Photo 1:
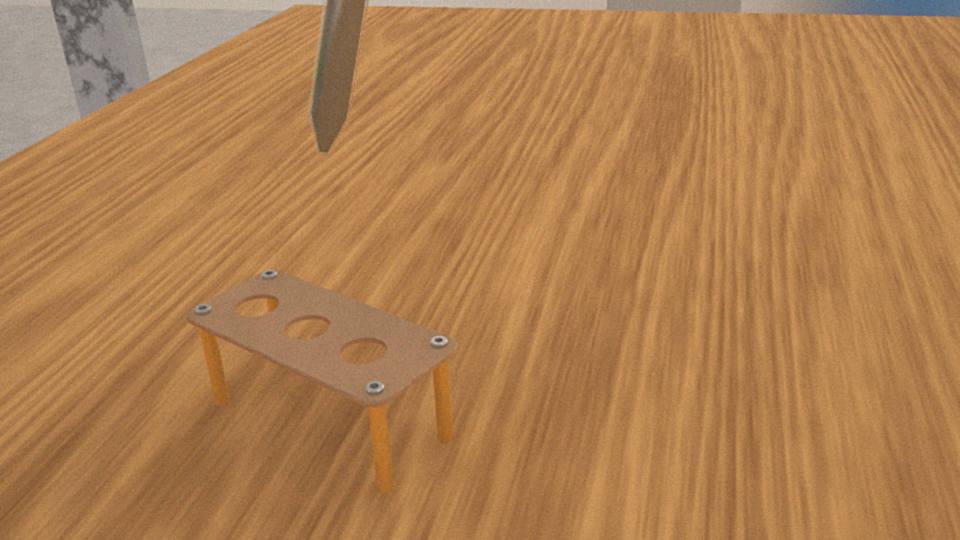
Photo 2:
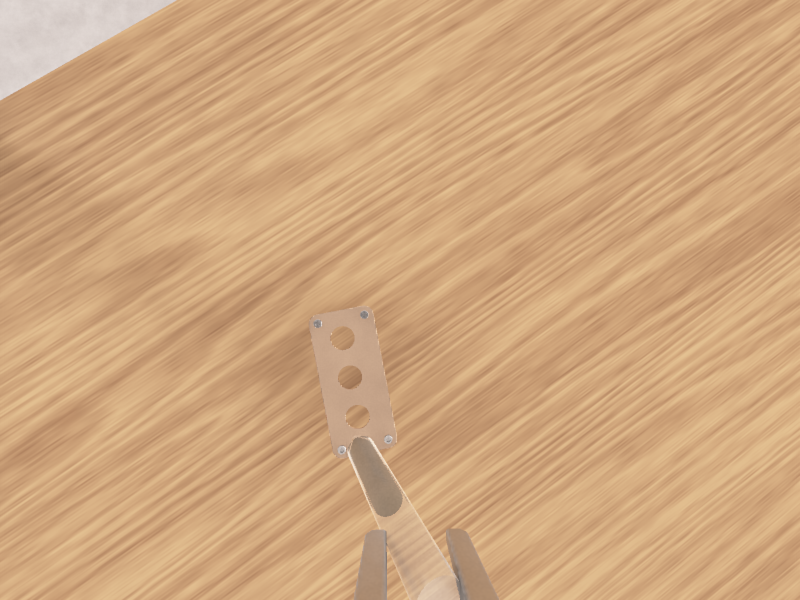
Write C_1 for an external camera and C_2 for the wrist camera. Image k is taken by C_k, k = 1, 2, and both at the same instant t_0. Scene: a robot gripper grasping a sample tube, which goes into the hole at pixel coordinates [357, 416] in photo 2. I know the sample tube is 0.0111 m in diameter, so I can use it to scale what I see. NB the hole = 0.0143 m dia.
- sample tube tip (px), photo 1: (323, 154)
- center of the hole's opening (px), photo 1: (362, 350)
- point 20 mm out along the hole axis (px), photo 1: (355, 292)
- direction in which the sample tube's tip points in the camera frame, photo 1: [-0.21, 0.90, 0.38]
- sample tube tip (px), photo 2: (355, 438)
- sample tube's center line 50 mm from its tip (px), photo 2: (394, 514)
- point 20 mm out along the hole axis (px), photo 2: (357, 428)
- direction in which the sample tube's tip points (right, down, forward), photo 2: [-0.32, -0.07, 0.94]
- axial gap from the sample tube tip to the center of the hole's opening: 59.5 mm
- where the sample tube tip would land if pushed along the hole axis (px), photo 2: (358, 402)
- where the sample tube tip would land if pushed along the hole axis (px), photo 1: (346, 339)

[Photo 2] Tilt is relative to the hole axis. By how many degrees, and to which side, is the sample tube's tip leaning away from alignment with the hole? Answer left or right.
15 degrees, left

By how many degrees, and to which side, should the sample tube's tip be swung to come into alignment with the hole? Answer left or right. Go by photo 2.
15 degrees, right

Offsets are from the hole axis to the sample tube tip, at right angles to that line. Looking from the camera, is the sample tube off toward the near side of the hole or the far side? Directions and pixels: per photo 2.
Near side

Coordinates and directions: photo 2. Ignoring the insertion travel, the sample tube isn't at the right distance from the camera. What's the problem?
It's too close to the camera.

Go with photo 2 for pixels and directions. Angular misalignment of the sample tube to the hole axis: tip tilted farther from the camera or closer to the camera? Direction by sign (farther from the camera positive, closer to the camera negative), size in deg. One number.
-5

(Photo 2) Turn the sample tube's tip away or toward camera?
away

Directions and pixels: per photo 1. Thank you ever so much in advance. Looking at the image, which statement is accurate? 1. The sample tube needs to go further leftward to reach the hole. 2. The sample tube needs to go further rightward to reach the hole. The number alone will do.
2

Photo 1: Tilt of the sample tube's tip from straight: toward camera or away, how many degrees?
Toward, 3°
